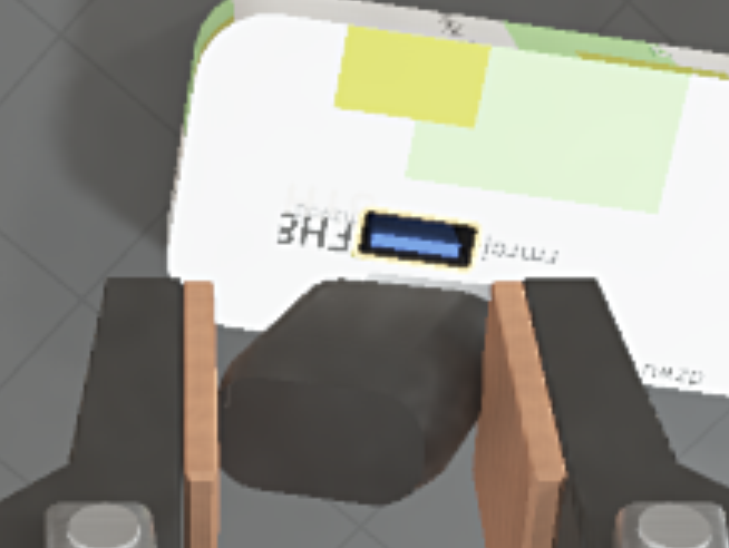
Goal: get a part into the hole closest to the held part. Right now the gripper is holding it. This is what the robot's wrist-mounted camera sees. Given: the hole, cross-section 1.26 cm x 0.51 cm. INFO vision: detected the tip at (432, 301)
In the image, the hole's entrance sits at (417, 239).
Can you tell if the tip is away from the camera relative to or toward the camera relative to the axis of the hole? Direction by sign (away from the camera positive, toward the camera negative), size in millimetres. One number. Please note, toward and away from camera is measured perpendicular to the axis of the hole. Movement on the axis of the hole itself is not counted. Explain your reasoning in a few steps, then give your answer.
Tip at (432, 301), hole at (417, 239)
Gap along the axis ≈ 42.5 mm
Pushed straight in, it lands at (390, 163)
Its miss has a component of 80.8 px toward the camera
Scale that way ≈ 8.7 px/mm
Offset = 80.8 / 8.7 = 9.3 mm
Final answer: -9.3
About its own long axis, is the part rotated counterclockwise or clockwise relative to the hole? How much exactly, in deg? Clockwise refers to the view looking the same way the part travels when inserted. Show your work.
Across its tip, its midline runs from (367, 294) to (498, 308)
Matched to the hole, that would run from (368, 285) to (497, 318)
So it's rolled about 8° counterclockwise
Final answer: counterclockwise, 8°
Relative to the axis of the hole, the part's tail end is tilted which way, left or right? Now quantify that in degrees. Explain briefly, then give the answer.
Tip at (432, 301)
30 mm back along its center line: (345, 405)
If it were straight, that would be at (474, 438)
The difference has a component of 113.9 px left
At about 13.02 px/mm, that's 113.9 / 13.02 = 8.7 mm
Its tail end leans asin(8.7 / 30) = 17° that way, so its tip points right
Final answer: left, 17°
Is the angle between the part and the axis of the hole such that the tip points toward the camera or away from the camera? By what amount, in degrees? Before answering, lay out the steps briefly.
Tip at (432, 301)
30 mm back along its center line: (345, 405)
If it were straight, that would be at (474, 438)
The difference has a component of 59.5 px toward the camera
At about 11.83 px/mm, that's 59.5 / 11.83 = 5.0 mm
Its tail end leans asin(5.0 / 30) = 10° that way, so its tip points away from the camera
Final answer: away, 10°
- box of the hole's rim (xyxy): [356, 209, 478, 269]
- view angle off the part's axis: 20°
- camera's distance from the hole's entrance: 23.9 cm
